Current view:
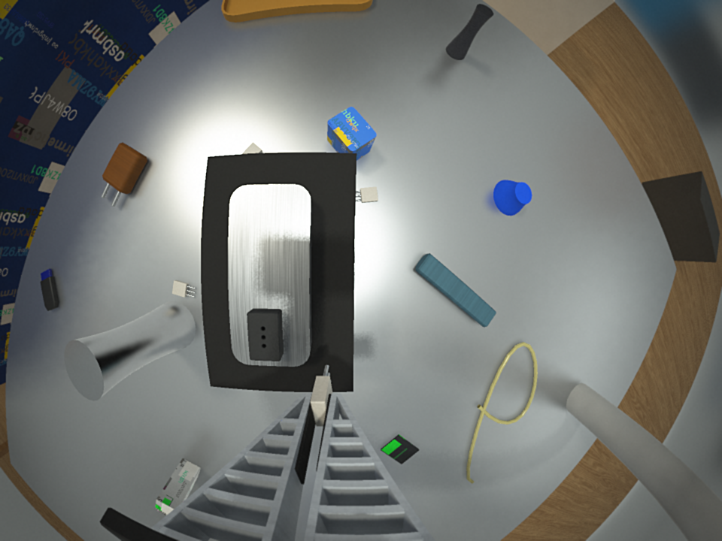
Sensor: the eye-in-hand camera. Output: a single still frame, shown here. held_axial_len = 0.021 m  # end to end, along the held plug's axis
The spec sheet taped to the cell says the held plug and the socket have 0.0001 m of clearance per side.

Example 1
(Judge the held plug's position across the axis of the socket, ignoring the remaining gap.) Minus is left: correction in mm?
-27 mm
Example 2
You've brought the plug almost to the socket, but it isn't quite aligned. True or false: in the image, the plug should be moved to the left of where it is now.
True
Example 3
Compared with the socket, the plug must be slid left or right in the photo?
Left
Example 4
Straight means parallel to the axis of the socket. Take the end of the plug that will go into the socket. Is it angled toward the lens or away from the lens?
Toward the lens
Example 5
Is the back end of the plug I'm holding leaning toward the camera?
No.
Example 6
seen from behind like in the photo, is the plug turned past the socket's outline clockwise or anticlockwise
anticlockwise
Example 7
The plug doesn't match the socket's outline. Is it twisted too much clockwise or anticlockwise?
anticlockwise
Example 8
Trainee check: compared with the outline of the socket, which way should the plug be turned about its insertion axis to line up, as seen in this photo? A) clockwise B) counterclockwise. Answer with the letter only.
A
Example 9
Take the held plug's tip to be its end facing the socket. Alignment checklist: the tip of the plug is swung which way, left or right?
right
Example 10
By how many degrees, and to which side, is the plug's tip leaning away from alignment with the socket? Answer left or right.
2.4 degrees, right
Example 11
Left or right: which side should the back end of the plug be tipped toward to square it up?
Right
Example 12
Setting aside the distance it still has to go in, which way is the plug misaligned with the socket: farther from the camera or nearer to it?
Farther
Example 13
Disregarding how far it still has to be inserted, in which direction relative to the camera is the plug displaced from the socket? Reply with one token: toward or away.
away
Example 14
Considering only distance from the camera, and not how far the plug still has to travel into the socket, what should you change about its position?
Move it closer to the camera
